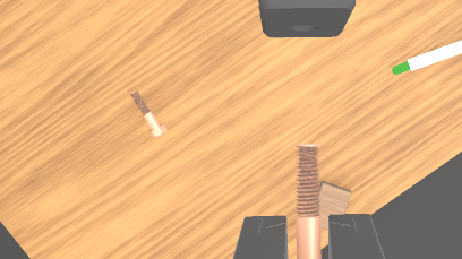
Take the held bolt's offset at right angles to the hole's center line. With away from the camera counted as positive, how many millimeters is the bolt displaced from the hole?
-5 mm
